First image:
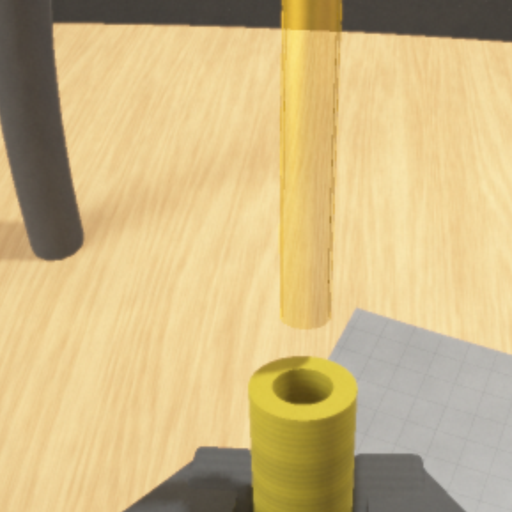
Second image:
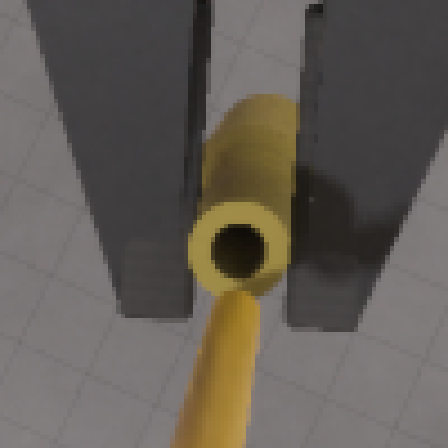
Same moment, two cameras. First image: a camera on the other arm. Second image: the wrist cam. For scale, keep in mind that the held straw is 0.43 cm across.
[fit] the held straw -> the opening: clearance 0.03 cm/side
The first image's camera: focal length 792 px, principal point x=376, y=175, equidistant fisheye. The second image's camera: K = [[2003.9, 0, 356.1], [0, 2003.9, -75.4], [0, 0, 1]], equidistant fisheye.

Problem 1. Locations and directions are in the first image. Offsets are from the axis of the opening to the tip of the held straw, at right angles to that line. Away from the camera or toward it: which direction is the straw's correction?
Toward the camera.
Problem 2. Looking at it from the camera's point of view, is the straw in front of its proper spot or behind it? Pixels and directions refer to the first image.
behind
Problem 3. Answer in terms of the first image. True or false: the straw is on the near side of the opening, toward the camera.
False
